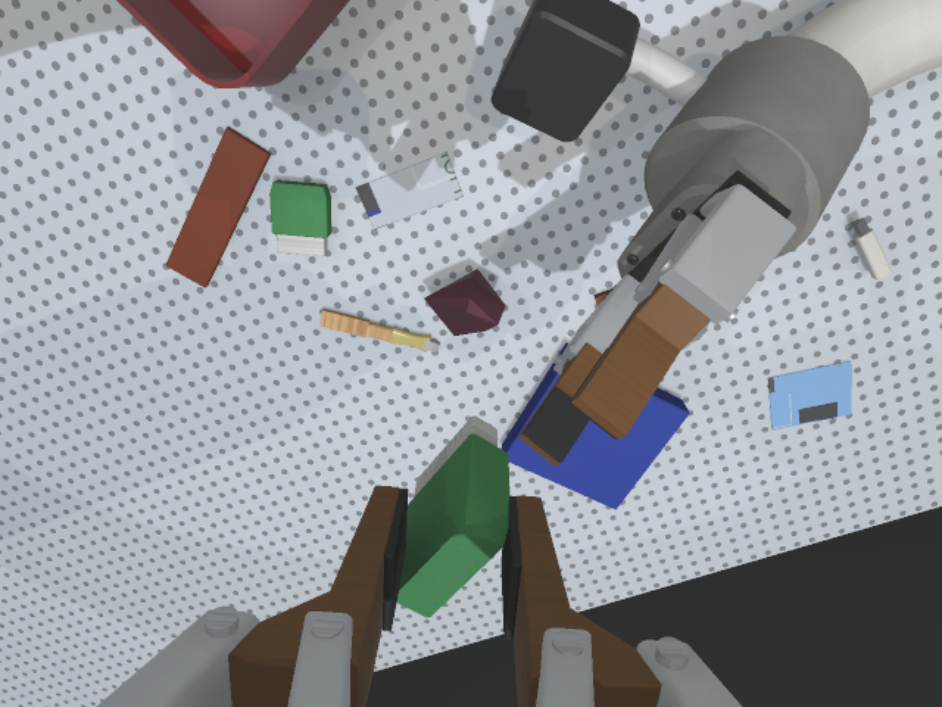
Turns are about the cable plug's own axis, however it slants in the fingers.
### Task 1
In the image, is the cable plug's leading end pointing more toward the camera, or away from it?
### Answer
Away

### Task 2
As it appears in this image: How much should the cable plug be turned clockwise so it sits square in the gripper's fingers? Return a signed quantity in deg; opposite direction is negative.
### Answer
-31.9
